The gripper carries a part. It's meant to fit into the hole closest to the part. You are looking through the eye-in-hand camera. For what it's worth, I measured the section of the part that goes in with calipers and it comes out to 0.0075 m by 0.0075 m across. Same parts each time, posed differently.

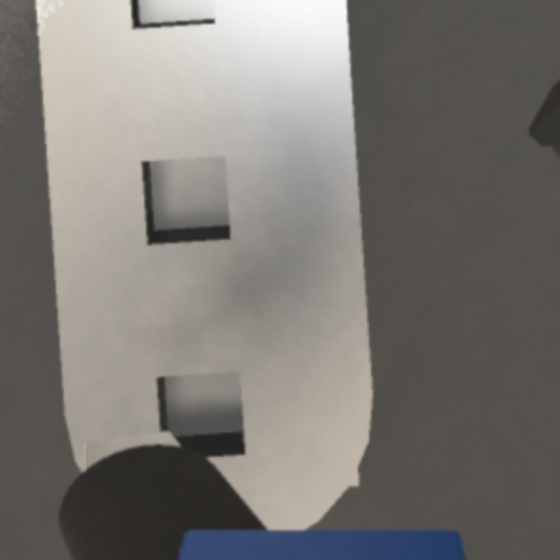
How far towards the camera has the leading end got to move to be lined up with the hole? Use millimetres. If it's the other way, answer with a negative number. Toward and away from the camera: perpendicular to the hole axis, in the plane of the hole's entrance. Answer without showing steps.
-0.3
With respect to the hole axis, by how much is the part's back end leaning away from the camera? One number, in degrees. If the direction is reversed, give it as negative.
-9
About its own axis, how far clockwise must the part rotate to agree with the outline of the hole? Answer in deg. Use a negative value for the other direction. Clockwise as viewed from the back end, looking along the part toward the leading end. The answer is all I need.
-4
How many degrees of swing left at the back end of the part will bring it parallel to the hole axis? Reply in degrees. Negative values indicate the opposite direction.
18
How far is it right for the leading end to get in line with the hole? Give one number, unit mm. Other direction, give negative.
5.1

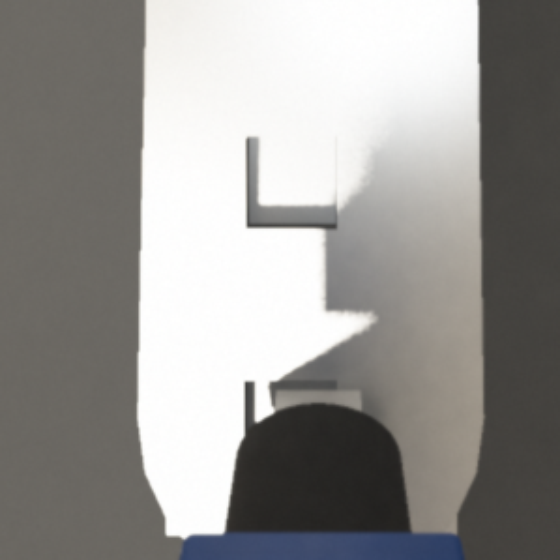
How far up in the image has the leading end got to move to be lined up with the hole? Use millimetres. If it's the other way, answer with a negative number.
0.0
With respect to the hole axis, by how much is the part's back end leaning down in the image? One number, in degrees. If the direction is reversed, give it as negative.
9
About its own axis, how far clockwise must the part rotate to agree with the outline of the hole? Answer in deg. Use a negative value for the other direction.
0
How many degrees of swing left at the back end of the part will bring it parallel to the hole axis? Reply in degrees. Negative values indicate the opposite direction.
0
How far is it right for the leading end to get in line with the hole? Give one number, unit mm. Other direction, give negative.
-2.5

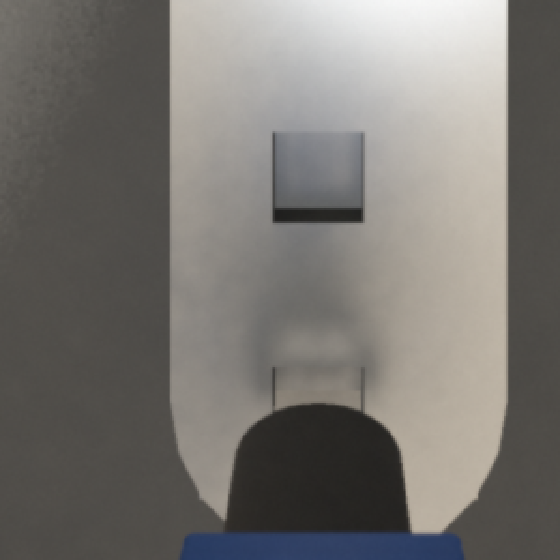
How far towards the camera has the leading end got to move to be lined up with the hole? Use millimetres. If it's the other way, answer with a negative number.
0.0
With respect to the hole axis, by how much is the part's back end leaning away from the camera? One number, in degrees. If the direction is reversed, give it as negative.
0
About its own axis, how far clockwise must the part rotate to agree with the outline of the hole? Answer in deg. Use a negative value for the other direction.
0
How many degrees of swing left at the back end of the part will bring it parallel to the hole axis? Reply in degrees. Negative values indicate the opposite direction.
0
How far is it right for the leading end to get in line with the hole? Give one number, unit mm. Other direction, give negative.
0.0

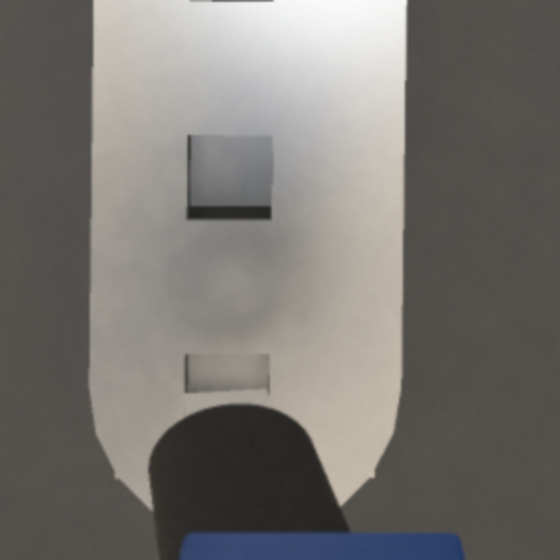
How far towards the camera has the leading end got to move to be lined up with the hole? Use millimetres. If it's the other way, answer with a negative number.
-2.3
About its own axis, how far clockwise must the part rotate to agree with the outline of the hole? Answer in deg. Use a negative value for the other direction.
1
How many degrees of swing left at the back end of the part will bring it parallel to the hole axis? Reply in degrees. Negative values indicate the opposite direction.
7

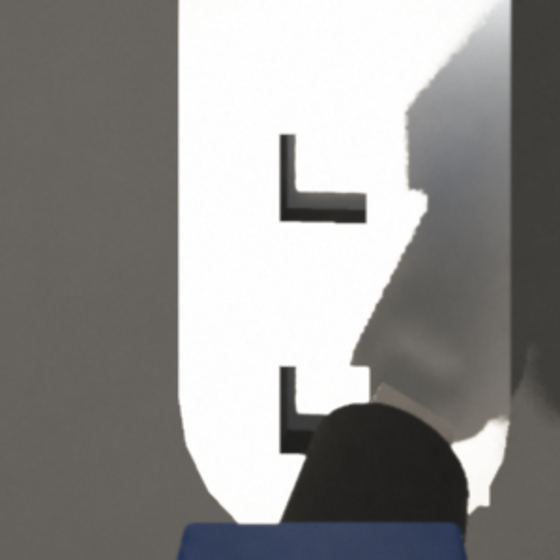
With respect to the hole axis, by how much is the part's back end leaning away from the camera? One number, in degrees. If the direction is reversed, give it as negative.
0
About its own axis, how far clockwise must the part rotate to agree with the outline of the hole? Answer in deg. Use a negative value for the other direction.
-29
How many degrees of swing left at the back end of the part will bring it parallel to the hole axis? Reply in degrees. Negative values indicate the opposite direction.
-2
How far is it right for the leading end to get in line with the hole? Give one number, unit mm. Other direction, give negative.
-7.2

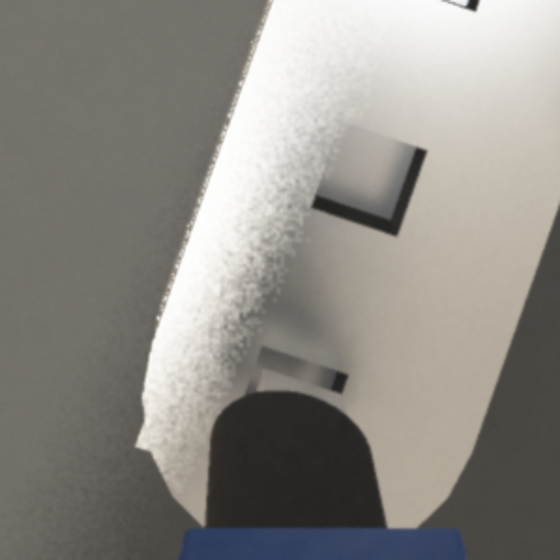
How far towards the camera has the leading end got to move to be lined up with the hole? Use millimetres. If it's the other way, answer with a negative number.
0.3
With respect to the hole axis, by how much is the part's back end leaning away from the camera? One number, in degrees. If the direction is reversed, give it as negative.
0
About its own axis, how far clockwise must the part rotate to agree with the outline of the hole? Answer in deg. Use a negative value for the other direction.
0
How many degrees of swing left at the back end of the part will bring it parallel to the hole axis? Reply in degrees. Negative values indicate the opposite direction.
0
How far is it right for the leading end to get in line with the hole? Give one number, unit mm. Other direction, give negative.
0.2
